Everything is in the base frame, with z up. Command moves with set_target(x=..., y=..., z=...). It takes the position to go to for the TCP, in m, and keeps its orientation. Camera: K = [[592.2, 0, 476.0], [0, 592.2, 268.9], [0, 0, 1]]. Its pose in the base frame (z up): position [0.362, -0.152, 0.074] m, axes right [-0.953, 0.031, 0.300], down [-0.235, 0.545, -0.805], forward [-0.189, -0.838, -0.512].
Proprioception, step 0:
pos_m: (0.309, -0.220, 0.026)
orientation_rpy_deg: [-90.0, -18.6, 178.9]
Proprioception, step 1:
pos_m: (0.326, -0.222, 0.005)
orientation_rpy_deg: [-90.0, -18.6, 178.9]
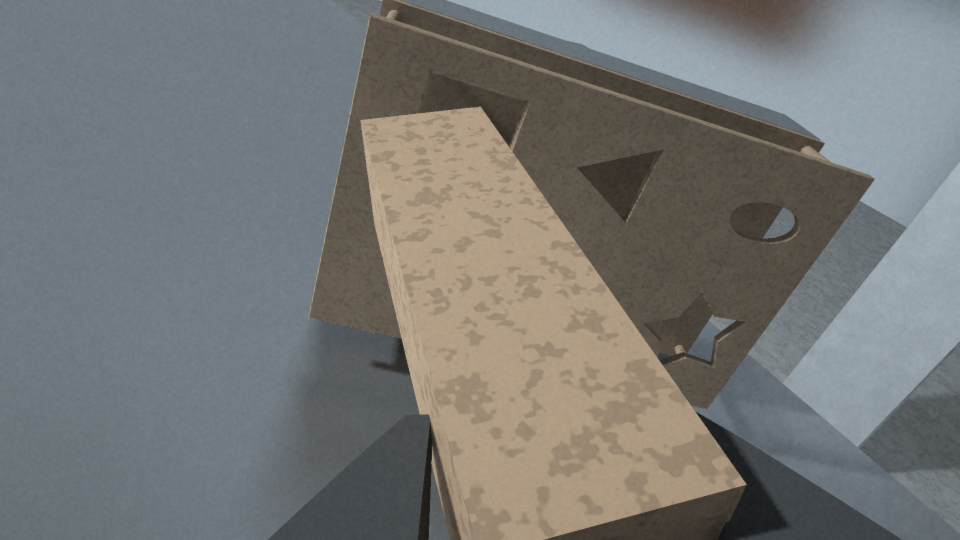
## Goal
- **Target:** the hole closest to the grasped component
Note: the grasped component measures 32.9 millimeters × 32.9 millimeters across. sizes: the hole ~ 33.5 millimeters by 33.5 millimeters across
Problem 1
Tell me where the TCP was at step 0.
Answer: (0.309, -0.220, 0.026)
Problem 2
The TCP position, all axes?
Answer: (0.326, -0.222, 0.005)
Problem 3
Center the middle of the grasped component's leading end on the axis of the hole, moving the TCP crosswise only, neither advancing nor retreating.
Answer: set_target(x=0.314, y=-0.222, z=0.004)
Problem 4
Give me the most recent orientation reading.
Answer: [-90.0, -18.6, 178.9]
